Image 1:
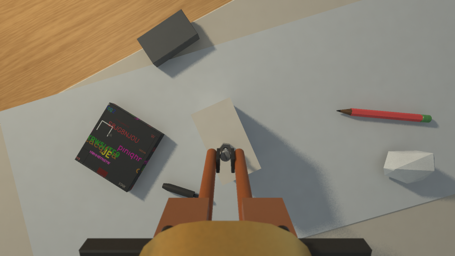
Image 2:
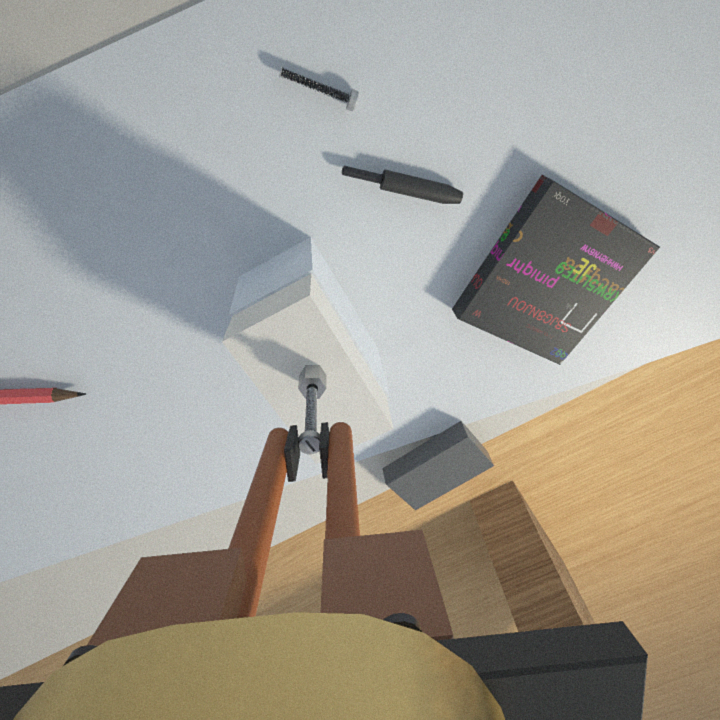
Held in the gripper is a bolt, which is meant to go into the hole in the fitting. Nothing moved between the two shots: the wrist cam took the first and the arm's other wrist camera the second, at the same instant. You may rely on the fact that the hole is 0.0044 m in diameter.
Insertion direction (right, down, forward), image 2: [-0.07, -0.49, 0.87]
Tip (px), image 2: (311, 391)
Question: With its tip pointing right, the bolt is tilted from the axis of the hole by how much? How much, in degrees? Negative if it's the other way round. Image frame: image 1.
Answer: 0
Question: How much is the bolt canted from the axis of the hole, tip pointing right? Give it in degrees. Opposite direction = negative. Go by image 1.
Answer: 0
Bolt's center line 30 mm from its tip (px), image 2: (310, 444)
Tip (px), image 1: (225, 150)
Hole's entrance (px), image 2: (312, 388)
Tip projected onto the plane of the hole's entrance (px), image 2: (312, 388)
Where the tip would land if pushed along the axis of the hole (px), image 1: (225, 150)
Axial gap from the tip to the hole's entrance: 2 mm
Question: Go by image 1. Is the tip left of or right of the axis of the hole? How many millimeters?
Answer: 0 mm
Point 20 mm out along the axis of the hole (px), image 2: (310, 420)
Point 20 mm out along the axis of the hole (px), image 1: (225, 153)
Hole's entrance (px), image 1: (225, 149)
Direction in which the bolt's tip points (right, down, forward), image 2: [-0.07, -0.49, 0.87]
